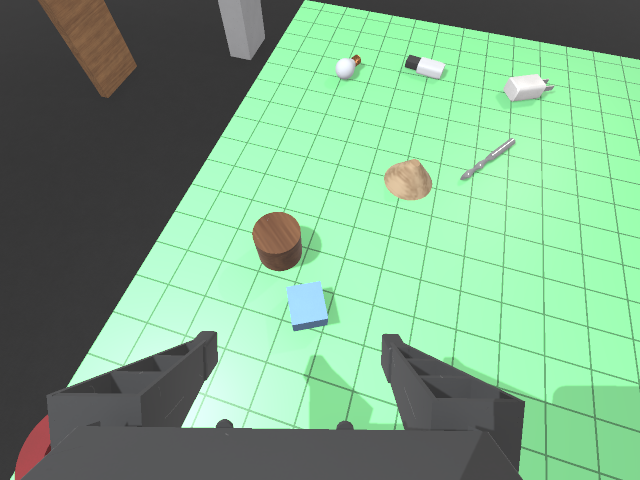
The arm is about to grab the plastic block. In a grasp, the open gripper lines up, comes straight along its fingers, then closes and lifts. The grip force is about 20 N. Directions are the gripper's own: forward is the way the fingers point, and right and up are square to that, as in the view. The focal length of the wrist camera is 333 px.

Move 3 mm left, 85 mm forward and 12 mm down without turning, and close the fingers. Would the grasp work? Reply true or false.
false

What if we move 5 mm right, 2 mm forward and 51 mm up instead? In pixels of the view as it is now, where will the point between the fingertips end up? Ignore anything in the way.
(311, 247)

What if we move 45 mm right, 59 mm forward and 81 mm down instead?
(366, 420)

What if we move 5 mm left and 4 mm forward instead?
(290, 345)

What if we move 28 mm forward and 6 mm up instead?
(302, 317)

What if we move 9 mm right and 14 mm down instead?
(316, 374)

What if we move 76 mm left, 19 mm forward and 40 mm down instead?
(168, 398)

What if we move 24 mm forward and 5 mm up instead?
(302, 322)

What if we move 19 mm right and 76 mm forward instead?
(331, 303)
